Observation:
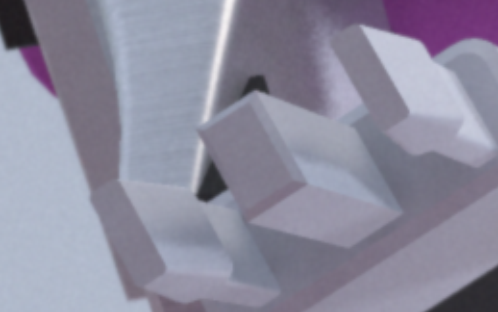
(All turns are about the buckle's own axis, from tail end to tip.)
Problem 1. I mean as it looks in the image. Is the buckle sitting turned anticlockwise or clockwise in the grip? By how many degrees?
anticlockwise, 23.9°
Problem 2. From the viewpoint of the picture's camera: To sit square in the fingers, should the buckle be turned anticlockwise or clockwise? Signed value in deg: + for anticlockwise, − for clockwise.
-23.9
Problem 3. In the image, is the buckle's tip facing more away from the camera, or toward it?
toward
